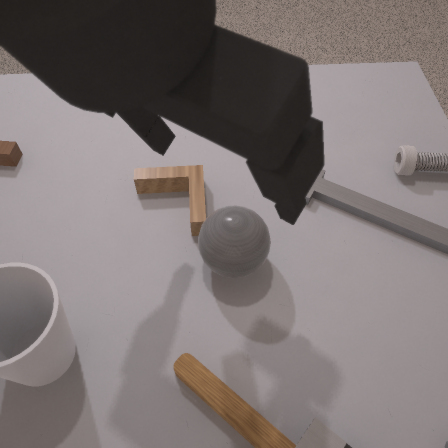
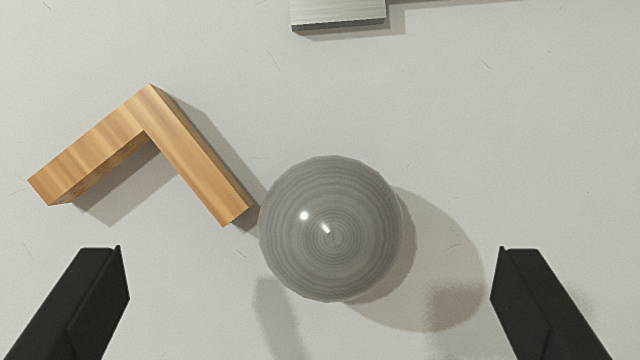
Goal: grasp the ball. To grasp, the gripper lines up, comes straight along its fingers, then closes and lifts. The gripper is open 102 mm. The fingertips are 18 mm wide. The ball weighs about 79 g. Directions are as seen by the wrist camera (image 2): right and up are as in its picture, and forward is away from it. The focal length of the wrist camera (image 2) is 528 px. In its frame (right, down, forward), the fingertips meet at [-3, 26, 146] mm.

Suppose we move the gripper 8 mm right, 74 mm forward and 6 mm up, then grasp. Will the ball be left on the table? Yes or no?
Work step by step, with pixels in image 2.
Open fingertips: [209, 227] and [454, 228]
Their height above the table: 42 mm
Way in: clear.
The fingers overlap it by 23 mm from their tips.
Width at the pads: 60 mm
Once gripped, the pads press on it about 10° from head-on.
Weight: about 79 g
Center of mass: [330, 228]
The pads can hold that.
Answer: No

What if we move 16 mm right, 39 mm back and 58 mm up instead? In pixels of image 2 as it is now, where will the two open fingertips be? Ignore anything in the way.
[134, 17] and [634, 22]

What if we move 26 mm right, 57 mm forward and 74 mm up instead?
[248, 53] and [513, 55]

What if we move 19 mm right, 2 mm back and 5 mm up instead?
[194, 256] and [567, 257]

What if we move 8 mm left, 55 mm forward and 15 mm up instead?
[158, 206] and [426, 207]

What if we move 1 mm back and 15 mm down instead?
[124, 325] and [494, 325]
